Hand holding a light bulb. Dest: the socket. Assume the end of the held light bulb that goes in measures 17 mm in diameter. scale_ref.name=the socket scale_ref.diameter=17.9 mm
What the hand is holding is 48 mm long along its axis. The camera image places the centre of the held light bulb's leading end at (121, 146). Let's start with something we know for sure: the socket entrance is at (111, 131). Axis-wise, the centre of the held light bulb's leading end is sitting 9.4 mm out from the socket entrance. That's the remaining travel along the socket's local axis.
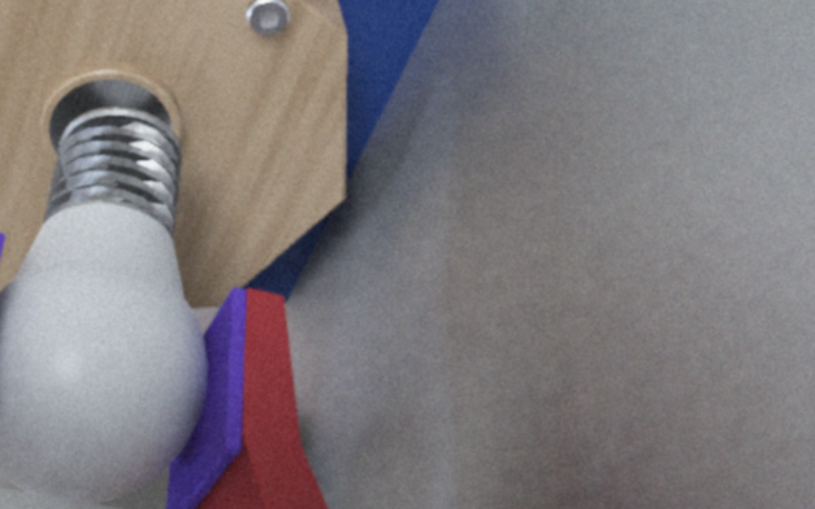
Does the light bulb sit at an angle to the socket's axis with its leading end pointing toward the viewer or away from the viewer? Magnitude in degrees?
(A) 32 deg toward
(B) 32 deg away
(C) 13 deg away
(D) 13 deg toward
D
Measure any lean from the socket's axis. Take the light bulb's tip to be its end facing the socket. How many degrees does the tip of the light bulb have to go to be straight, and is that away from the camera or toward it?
13°, away from the camera
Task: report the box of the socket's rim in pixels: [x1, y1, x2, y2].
[49, 79, 172, 180]
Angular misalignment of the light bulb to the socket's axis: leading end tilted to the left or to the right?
right
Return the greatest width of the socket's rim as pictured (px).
123 px
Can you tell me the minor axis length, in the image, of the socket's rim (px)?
100 px
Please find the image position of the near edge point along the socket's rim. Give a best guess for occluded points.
(115, 79)
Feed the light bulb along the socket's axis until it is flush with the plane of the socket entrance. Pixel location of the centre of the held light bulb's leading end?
(124, 108)
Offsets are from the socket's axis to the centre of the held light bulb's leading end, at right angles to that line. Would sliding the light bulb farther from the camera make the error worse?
No
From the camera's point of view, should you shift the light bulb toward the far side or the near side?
The far side
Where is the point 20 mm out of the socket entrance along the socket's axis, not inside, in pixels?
(102, 217)
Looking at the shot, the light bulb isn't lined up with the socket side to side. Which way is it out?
Right
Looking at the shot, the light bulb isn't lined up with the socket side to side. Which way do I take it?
Left
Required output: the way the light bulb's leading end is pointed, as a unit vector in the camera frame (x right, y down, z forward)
[0.00, -0.68, 0.73]
